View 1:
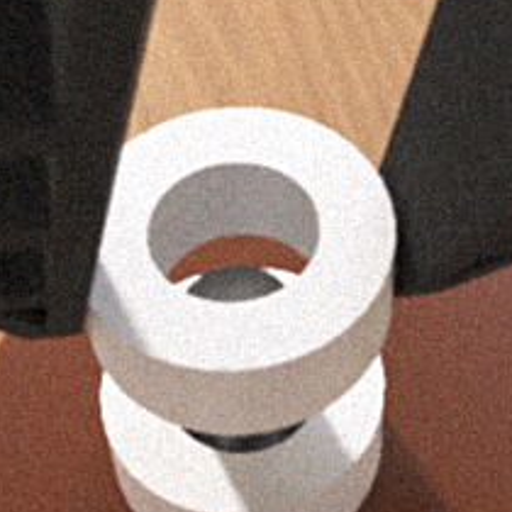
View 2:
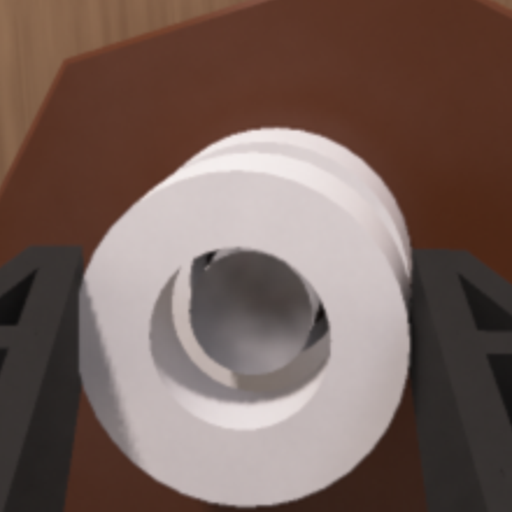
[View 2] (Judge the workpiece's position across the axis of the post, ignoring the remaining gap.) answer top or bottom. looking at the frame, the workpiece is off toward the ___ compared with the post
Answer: top
